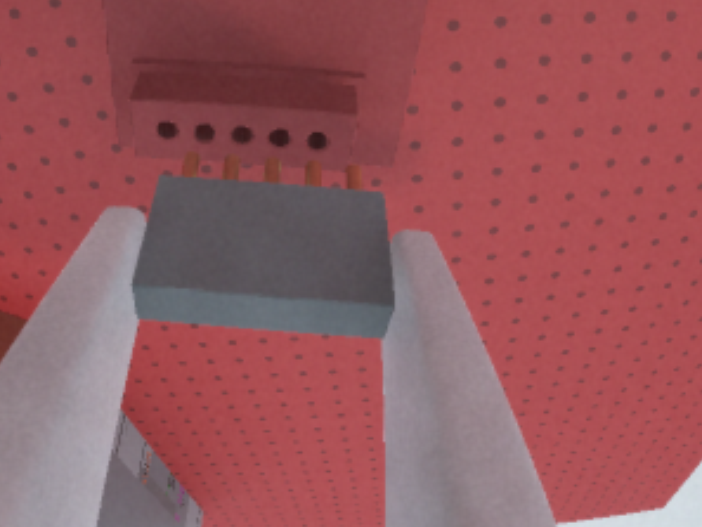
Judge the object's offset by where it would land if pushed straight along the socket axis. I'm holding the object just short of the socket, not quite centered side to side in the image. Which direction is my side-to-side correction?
Leftward.

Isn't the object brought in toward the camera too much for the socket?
Yes

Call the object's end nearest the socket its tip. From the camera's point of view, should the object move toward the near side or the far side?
Toward the far side.
